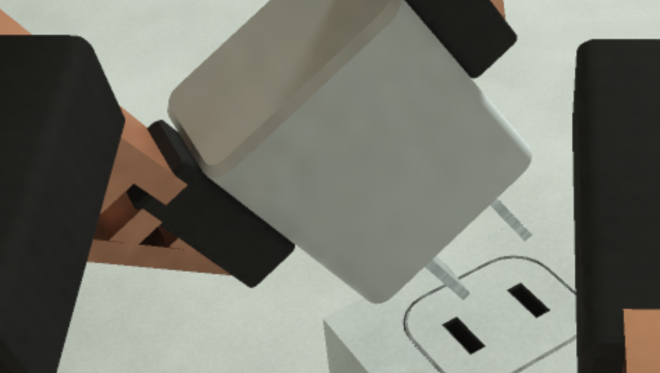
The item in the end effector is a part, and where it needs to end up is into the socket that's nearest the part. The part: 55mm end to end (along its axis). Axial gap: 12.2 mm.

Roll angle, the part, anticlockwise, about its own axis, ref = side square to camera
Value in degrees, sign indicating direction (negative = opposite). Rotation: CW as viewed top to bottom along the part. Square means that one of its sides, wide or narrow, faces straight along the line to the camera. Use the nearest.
-4
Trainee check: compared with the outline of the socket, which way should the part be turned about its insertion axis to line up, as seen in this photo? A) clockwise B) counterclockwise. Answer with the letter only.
B
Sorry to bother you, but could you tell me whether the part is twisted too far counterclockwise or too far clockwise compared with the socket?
Clockwise
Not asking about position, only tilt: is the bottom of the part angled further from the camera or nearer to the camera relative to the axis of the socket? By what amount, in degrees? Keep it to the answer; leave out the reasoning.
Further, 18 degrees
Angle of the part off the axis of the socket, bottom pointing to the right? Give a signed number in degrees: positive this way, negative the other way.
27
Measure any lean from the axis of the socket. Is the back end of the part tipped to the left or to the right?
left
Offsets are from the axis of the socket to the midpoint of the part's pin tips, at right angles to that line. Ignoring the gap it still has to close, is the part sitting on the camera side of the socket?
No
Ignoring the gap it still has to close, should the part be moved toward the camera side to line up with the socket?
Yes
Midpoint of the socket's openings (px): (496, 317)
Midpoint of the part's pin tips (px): (488, 256)
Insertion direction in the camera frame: [0.01, 0.82, 0.57]
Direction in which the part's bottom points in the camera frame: [0.47, 0.54, 0.70]
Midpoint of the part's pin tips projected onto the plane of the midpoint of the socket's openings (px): (488, 313)
